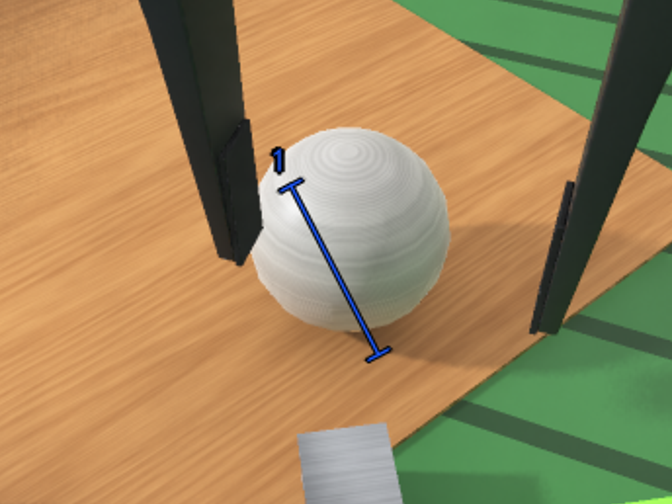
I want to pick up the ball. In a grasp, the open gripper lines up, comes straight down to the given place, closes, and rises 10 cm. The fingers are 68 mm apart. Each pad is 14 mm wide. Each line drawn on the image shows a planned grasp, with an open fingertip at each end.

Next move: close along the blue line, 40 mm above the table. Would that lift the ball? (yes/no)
no
